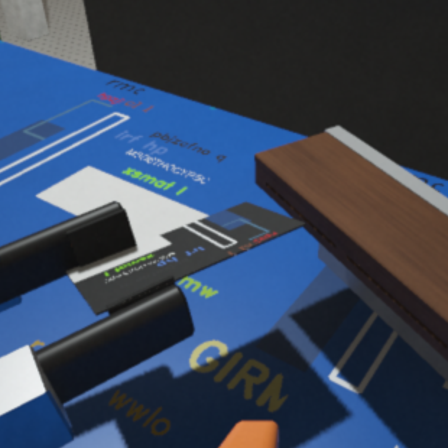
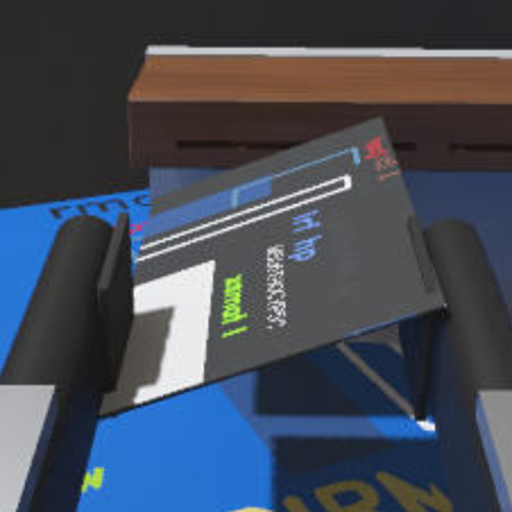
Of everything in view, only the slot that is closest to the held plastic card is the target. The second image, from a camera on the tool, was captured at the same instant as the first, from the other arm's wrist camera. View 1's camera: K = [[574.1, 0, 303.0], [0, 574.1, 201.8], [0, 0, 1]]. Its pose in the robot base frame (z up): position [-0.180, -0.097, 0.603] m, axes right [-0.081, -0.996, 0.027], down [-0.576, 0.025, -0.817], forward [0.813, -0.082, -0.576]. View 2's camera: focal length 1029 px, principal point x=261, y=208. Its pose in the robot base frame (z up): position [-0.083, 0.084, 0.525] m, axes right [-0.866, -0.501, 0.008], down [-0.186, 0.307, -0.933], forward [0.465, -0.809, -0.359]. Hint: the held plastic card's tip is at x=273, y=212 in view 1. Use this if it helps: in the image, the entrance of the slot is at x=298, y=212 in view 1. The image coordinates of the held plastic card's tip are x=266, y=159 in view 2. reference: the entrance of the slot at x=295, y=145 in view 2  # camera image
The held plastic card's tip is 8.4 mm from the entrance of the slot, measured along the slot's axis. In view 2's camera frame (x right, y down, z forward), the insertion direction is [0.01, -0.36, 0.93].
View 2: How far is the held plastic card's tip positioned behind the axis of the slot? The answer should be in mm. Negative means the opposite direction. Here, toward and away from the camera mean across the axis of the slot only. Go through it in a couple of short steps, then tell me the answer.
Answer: View 2: tip at x=266, y=159, slot at x=295, y=145
View 1: tip at x=273, y=212, slot at x=298, y=212
Let g be the gap along the axis, d the offset away from view 2's camera, and s the offset to the right in view 2
s ≈ -6.8 mm
In view 2 it looks 2.5 mm out along the axis: 0.3 g + 0.95 d + 0.05 s = 2.5
In view 1 it looks 10.0 mm out along the axis: 0.89 g + 0.29 d - 0.35 s = 10.0
Solving: g = 8.5 mm, d = 0.3 mm
Answer: 0.3
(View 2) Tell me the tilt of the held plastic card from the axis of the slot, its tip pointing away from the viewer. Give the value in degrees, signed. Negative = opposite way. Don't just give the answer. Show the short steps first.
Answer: If it were straight, the held plastic card would be seen about 18° from end-on
It's seen about 20° from end-on
Its back end leans 20 - 18 = 2° away from the viewer, so its tip points toward the viewer
Answer: -2
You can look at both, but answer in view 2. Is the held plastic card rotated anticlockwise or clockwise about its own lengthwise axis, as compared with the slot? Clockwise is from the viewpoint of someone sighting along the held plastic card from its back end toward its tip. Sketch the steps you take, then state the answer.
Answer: Across its tip, its midline runs from x=159, y=196 to x=375, y=120
Matched to the slot, that would run from x=150, y=158 to x=381, y=159
So it's rolled about 21° anticlockwise
Answer: anticlockwise
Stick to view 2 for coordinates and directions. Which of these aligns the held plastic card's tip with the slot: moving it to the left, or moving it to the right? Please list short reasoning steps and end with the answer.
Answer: Tip at x=266, y=159, slot at x=295, y=145
Gap along the axis ≈ 8.4 mm
Pushed straight in, it lands at x=266, y=147
Its miss has a component of 29.7 px to the left
Scale that way ≈ 4.36 px/mm
Offset = 29.7 / 4.36 = 6.8 mm
Answer: right
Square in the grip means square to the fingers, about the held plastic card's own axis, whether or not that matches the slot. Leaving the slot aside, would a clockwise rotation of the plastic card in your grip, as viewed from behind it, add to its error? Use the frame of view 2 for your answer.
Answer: No
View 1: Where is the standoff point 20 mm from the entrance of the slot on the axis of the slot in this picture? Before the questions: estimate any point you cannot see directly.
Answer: x=259, y=227
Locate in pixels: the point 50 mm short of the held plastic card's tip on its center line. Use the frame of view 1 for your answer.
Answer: x=168, y=255
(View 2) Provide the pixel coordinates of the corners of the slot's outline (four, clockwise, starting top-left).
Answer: x=178, y=140, x=414, y=142, x=413, y=150, x=178, y=148
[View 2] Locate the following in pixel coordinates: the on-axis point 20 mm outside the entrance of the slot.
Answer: x=297, y=174
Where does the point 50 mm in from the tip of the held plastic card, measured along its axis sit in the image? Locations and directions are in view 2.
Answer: x=266, y=256
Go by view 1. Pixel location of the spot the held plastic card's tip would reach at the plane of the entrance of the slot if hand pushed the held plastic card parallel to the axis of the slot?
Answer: x=289, y=206
